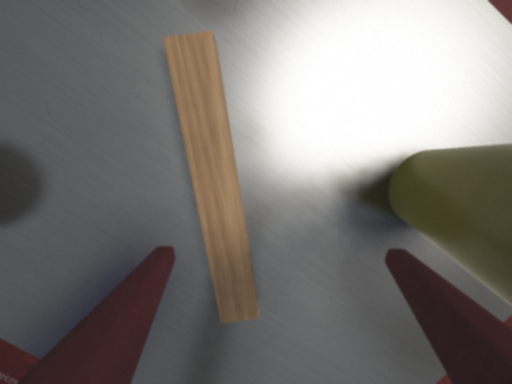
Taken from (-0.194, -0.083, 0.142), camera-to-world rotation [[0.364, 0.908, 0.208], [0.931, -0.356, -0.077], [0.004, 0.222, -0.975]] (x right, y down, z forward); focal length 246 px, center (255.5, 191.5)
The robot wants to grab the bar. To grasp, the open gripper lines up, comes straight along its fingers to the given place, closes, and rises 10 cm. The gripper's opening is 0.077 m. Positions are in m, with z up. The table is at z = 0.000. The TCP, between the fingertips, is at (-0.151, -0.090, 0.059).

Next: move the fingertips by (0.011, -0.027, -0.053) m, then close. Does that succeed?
Yes
